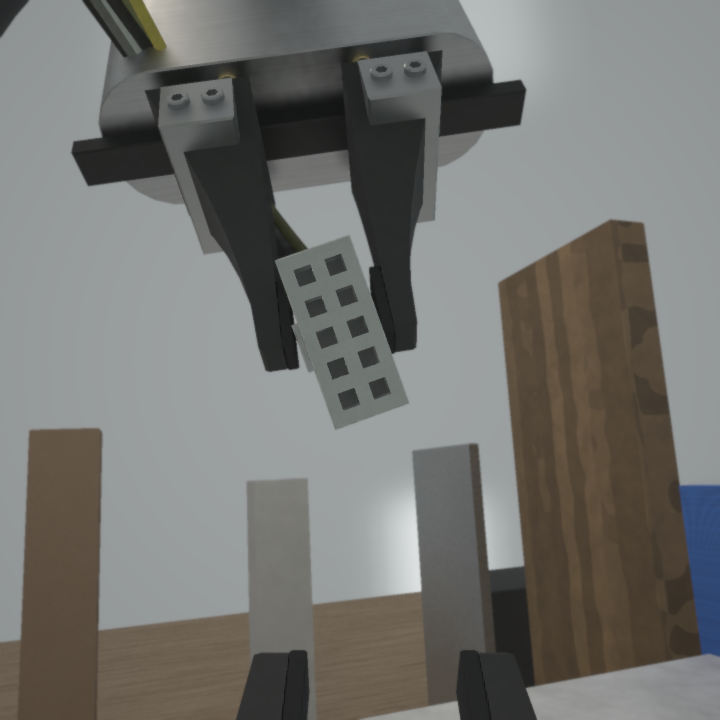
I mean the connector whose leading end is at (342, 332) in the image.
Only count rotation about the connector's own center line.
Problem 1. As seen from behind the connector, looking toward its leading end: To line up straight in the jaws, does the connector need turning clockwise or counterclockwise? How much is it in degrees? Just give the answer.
Counterclockwise, 10.8 degrees
